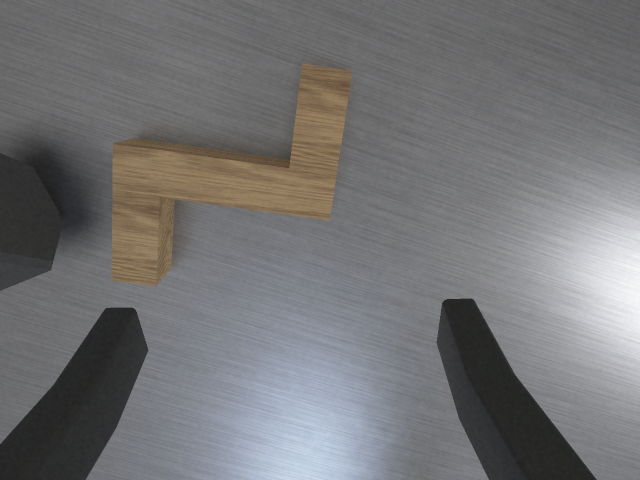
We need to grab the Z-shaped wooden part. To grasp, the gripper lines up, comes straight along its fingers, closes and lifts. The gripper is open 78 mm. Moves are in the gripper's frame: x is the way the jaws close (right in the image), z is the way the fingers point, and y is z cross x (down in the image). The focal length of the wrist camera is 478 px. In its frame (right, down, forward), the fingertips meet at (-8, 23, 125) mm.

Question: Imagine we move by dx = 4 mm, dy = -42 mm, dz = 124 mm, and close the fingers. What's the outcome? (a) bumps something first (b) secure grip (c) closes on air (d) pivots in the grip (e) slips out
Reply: b
